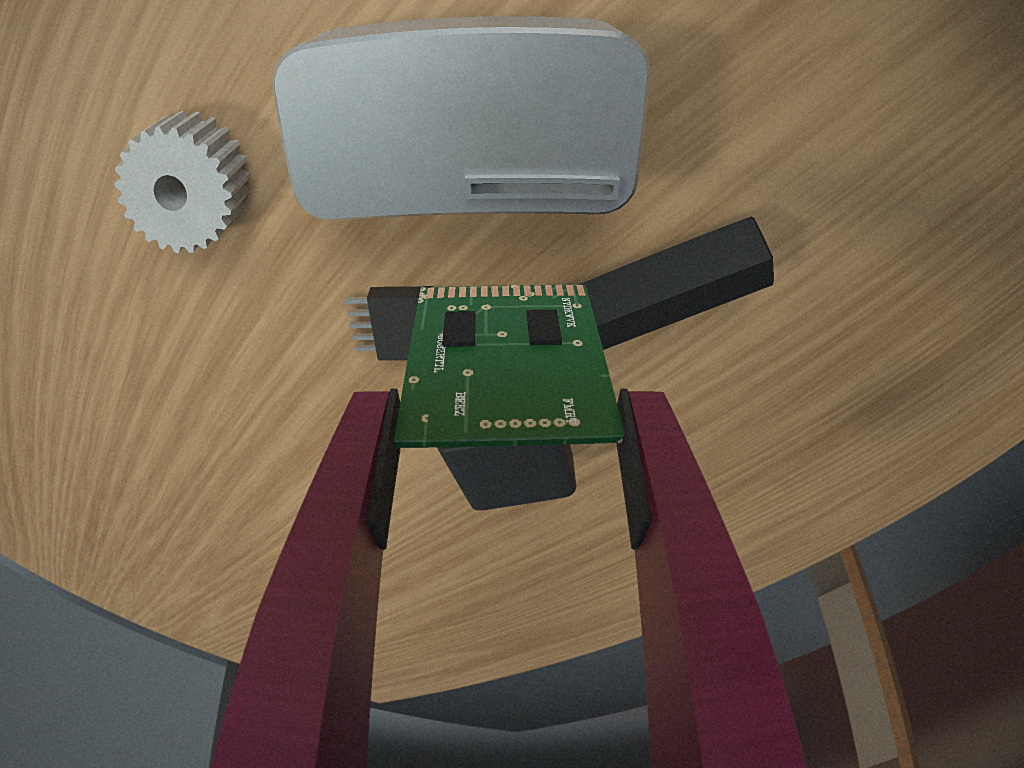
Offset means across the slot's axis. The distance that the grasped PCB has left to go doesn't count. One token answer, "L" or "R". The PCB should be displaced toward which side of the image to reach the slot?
R
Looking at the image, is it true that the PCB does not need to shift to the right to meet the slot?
No
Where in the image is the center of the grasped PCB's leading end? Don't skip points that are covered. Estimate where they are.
(503, 288)
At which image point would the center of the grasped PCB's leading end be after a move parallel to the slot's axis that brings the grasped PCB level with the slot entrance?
(502, 221)
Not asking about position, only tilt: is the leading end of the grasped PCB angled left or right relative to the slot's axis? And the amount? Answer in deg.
Left, 1 deg
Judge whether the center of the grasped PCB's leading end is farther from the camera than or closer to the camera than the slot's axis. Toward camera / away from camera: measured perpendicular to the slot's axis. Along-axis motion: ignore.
Farther
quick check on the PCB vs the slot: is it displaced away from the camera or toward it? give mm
away from the camera, 7.6 mm
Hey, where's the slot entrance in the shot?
(542, 188)
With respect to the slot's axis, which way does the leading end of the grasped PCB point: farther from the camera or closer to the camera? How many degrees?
Farther, 2 deg
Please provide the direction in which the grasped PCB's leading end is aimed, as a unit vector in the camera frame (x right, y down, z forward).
[-0.03, -0.67, 0.74]
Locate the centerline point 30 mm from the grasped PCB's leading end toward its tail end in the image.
(507, 398)
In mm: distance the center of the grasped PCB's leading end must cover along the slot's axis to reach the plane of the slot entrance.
27.9 mm
